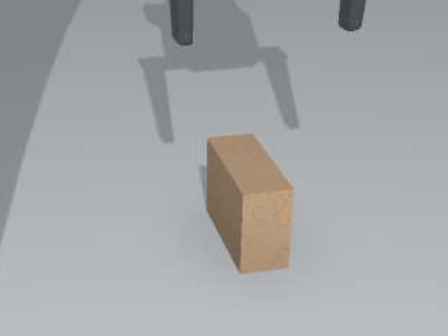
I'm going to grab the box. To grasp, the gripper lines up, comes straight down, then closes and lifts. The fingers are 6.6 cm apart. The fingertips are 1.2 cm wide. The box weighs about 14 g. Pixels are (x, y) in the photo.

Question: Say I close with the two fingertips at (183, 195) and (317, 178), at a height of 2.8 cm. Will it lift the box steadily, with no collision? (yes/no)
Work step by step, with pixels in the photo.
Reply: Way in: clear.
The fingers overlap it by 1.3 cm from their tips.
Width at the pads: 2.2 cm
Once gripped, the pads press on it head-on.
Weight: about 14 g
Center of mass: (246, 200), 0.1 cm horizontally from the middle of where it's gripped
The pads can hold that.
Answer: yes
